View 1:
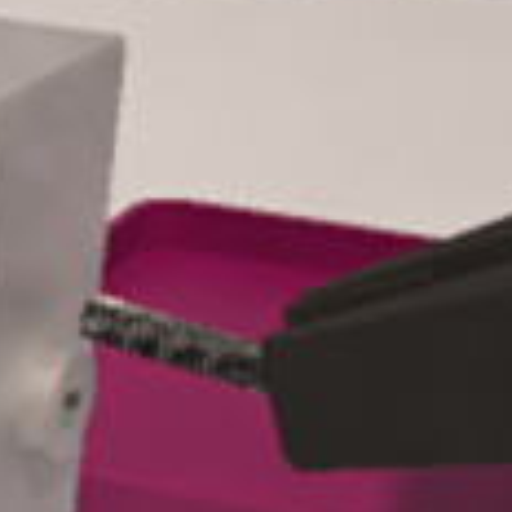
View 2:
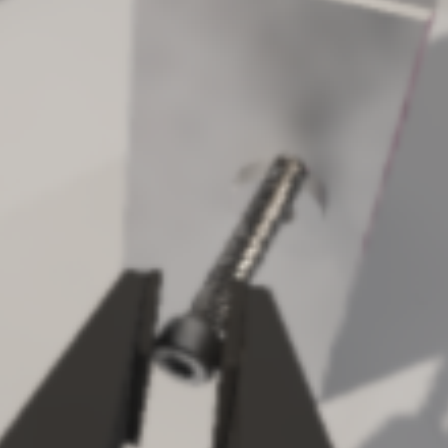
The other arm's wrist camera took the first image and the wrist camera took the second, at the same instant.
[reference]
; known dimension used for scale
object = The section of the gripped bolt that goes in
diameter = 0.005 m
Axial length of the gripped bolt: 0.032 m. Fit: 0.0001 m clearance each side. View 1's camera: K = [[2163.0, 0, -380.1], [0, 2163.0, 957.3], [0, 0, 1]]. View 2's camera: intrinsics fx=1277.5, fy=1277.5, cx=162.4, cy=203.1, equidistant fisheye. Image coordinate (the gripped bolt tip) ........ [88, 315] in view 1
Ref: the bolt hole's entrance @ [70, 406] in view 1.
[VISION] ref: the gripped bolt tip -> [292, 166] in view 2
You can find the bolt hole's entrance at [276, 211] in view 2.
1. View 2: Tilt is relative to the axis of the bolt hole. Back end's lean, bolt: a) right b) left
b
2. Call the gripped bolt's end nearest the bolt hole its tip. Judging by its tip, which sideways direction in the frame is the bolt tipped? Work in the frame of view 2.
Right
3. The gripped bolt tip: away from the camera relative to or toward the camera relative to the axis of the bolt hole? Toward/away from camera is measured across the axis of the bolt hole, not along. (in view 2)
toward
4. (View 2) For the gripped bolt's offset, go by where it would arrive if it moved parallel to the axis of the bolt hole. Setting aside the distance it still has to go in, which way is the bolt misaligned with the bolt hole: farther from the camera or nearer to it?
Nearer
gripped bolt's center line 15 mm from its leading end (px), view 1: [202, 351]
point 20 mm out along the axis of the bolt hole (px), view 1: [236, 444]
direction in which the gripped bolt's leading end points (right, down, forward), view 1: [-0.69, -0.43, 0.58]
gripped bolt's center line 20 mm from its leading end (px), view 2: [225, 285]
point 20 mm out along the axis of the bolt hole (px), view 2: [242, 335]
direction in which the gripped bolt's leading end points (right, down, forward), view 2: [0.44, -0.71, 0.55]
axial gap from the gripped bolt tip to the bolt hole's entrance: 0.6 mm
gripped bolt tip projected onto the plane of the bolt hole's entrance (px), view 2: [293, 163]
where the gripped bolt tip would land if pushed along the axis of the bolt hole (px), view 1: [84, 314]
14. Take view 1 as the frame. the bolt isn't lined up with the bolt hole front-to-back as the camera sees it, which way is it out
forward, toward the camera
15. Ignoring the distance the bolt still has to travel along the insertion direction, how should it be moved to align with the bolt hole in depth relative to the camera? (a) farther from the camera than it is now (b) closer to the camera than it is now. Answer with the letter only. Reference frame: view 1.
a
